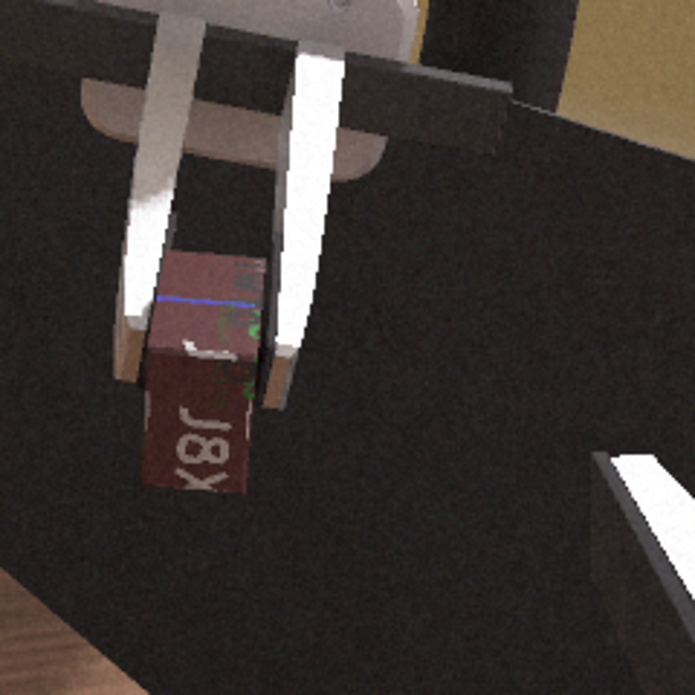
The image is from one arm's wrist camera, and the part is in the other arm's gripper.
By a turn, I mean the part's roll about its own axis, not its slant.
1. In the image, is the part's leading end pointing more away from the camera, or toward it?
Toward
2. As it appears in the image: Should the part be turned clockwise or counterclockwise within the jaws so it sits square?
Clockwise
